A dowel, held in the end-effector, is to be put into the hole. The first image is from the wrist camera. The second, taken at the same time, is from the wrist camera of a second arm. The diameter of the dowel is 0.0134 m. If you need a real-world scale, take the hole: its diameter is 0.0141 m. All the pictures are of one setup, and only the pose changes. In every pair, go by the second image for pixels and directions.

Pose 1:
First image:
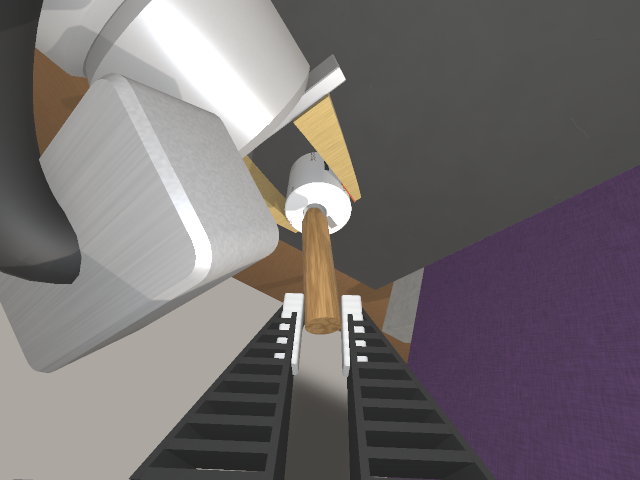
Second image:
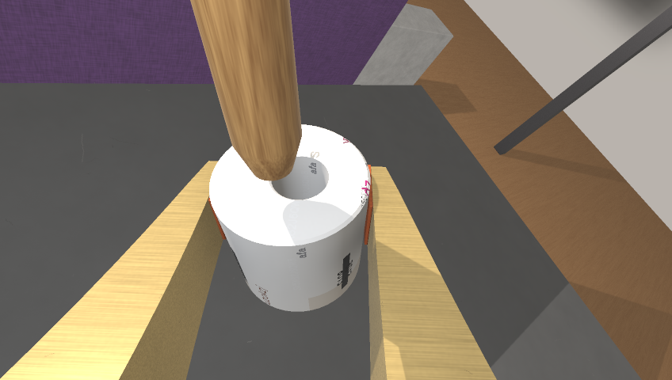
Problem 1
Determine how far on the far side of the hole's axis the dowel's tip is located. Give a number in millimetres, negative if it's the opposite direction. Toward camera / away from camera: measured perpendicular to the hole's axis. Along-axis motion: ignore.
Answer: -5.8
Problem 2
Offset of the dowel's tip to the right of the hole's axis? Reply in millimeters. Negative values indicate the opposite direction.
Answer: -5.7
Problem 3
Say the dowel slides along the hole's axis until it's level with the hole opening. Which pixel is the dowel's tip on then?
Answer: [278, 197]
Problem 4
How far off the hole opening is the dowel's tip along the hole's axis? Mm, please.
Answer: 10.4 mm

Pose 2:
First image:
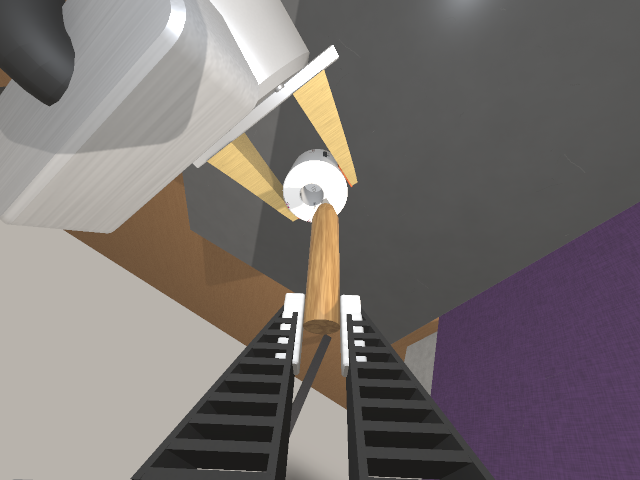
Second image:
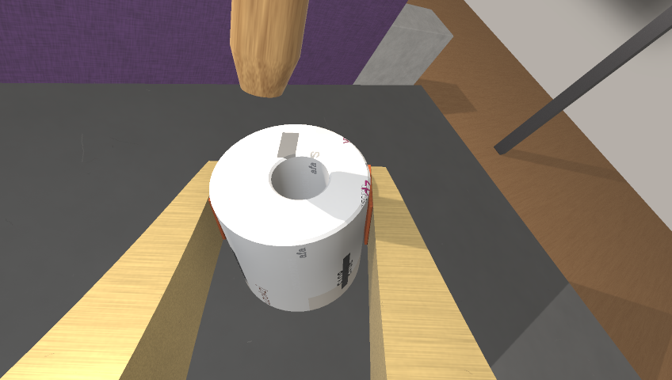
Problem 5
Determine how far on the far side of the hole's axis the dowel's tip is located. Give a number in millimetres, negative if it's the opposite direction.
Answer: 6.5
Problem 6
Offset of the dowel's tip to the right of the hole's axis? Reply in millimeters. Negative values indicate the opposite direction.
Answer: -5.6
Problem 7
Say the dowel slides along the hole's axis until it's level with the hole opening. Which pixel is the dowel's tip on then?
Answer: [274, 159]
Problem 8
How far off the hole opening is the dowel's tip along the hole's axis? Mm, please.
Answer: 20.7 mm

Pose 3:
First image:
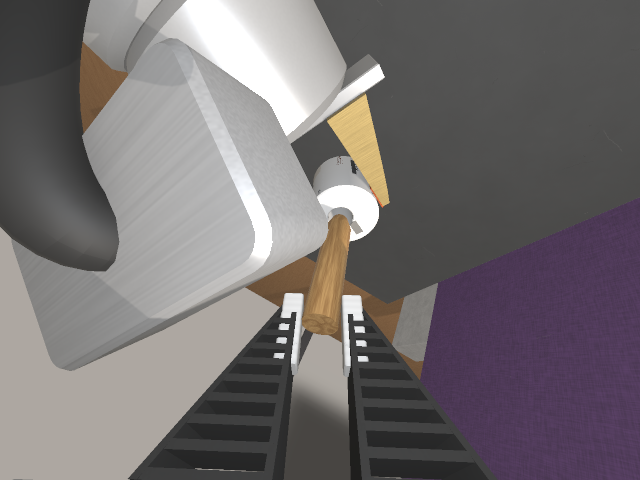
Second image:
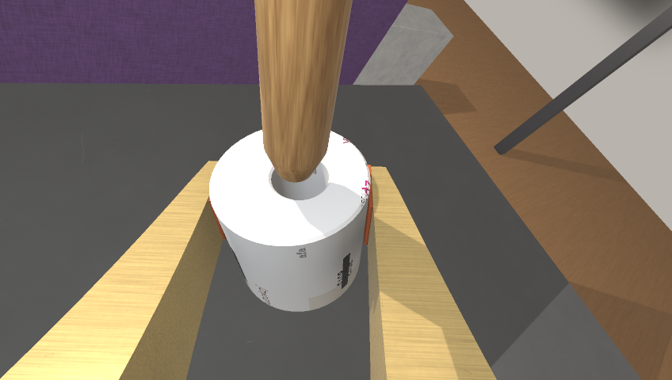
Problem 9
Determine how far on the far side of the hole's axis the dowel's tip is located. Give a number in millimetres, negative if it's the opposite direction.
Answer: -2.0
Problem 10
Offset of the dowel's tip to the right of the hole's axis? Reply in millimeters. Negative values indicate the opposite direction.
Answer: -1.0
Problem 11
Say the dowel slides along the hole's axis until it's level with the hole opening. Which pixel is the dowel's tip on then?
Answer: [296, 182]
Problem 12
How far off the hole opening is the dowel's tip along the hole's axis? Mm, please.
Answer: 5.2 mm

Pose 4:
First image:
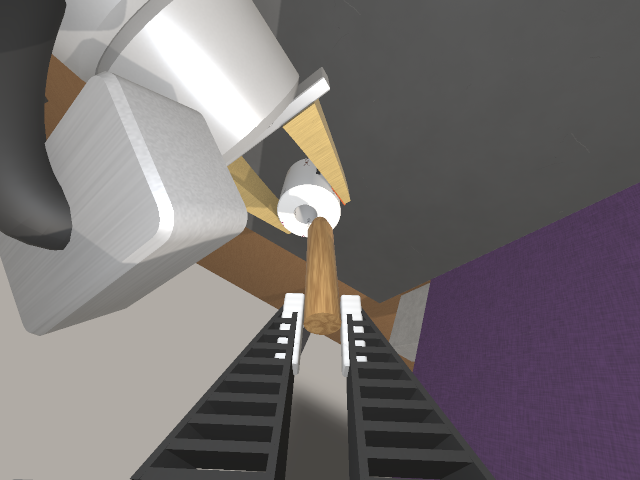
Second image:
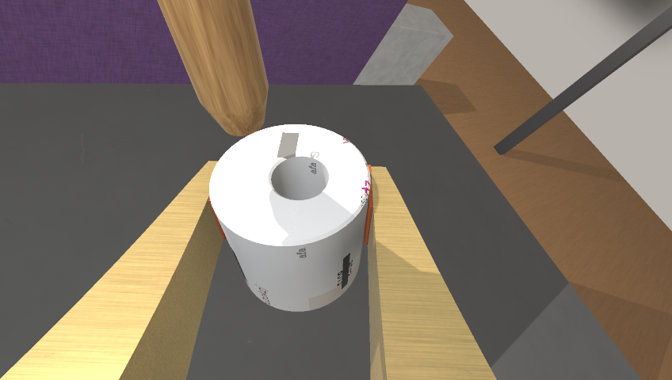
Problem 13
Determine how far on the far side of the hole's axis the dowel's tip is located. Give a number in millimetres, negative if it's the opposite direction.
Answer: 3.4
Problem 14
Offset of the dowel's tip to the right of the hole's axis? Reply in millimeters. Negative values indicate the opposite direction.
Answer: -10.2
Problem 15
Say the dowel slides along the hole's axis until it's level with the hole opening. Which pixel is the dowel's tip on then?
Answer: [256, 172]
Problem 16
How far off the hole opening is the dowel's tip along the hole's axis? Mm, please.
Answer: 15.5 mm
